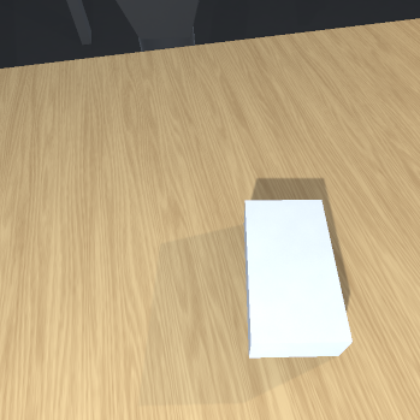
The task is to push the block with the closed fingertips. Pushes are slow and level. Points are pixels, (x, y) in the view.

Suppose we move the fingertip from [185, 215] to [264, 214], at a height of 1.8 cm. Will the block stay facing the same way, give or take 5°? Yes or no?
No
